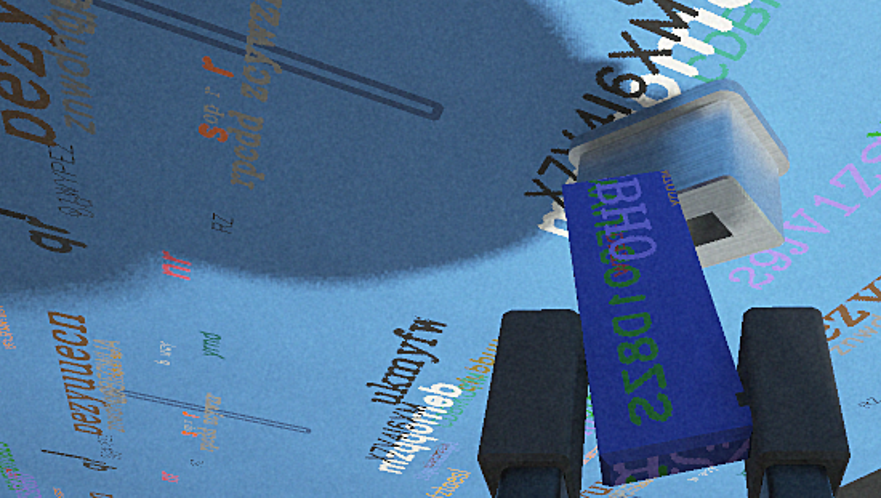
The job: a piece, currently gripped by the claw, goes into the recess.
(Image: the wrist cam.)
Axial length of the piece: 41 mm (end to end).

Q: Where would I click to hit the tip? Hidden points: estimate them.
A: [615, 188]
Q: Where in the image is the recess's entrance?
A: [676, 238]
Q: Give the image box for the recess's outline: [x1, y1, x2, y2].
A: [620, 211, 733, 262]
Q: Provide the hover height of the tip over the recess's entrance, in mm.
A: 4
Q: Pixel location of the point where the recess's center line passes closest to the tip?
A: [675, 260]
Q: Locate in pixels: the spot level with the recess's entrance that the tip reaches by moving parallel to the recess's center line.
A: [618, 164]
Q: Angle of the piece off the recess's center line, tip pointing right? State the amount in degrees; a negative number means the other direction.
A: -12.9
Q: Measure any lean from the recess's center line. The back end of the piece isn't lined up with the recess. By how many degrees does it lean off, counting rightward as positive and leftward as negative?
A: +12.9°
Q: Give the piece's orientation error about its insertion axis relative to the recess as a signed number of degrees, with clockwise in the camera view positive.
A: 30.8°
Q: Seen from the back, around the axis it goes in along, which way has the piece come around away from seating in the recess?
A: Clockwise
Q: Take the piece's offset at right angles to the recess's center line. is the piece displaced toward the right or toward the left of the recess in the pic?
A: toward the left
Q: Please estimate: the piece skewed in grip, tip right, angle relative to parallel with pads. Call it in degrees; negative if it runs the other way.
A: -10.8
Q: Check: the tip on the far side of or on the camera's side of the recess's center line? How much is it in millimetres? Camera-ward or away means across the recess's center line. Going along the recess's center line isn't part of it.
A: 17 mm to the camera's side
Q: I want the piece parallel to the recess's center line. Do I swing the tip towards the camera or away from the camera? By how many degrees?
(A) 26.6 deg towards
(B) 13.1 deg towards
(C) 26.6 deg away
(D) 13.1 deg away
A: B
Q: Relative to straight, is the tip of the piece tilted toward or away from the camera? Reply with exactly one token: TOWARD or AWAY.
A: AWAY
